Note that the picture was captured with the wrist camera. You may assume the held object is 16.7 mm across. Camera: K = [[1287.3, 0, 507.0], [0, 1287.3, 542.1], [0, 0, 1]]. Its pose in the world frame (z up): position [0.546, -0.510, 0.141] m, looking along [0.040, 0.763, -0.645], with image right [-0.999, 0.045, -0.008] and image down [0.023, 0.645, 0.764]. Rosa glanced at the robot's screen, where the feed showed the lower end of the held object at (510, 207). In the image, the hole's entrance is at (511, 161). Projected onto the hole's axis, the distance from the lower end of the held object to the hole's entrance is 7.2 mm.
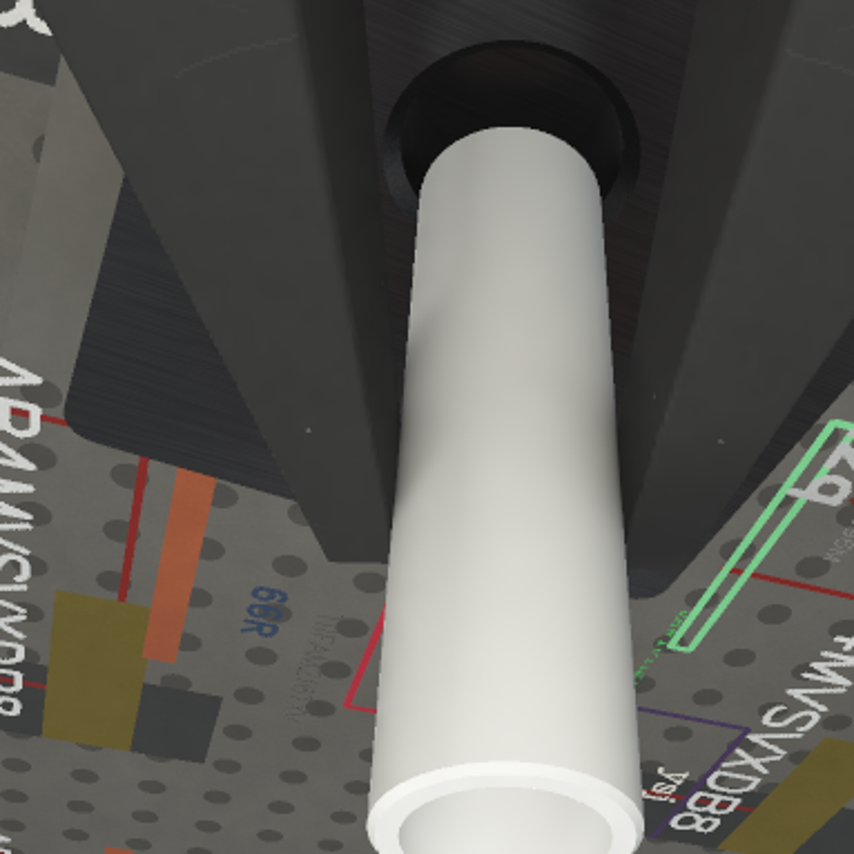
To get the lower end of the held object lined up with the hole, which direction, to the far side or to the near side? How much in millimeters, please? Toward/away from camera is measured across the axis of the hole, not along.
Near side, 0.1 mm
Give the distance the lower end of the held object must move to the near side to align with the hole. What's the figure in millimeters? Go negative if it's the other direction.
0.1
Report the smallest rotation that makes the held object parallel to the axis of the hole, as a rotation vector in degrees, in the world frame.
[0, 0, 0]
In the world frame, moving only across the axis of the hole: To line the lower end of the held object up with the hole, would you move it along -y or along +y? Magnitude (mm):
-y, 0.1 mm
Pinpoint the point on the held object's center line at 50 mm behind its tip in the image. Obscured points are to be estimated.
(506, 654)
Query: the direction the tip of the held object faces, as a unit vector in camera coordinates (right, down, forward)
[0.01, -0.76, 0.64]
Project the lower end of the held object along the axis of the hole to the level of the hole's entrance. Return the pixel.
(510, 162)
